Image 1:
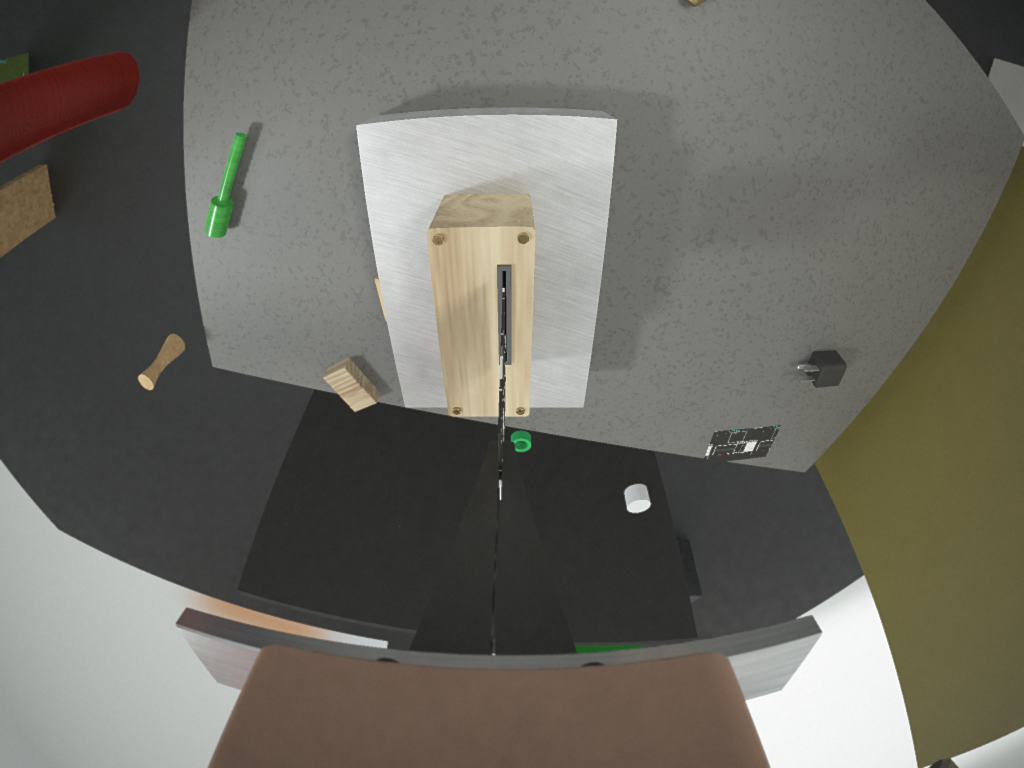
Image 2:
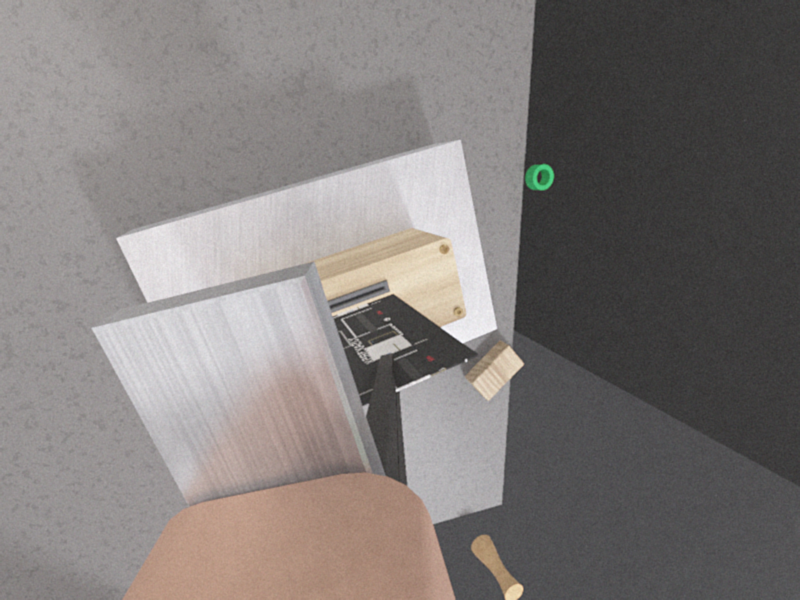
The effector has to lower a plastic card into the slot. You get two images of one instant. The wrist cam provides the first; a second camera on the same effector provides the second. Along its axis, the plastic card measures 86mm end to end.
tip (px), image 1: (504, 336)
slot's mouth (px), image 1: (504, 319)
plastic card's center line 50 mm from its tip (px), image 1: (502, 411)
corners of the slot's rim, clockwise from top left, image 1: (502, 272), (506, 272), (506, 361), (503, 361)
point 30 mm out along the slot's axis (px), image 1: (503, 356)
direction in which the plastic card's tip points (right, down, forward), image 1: [0.00, -0.67, 0.74]
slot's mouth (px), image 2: (336, 305)
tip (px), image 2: (343, 312)
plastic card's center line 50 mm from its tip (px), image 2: (373, 347)
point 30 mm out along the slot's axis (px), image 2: (350, 322)
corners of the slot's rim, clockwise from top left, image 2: (286, 321), (383, 286), (384, 289), (288, 324)
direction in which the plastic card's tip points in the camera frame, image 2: [-0.35, -0.25, 0.90]
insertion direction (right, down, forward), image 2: [-0.34, -0.25, 0.90]
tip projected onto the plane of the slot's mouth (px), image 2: (337, 304)
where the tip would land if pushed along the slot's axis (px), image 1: (504, 320)
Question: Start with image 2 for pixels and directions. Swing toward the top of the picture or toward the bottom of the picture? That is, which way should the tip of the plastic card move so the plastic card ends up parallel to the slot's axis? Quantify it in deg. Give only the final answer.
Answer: 0°
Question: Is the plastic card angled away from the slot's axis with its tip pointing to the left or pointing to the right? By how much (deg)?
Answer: 0°
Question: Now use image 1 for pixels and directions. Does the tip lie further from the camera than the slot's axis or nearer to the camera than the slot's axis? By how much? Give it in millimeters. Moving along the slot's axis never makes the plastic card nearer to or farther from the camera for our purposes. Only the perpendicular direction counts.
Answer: further, 0.4 mm
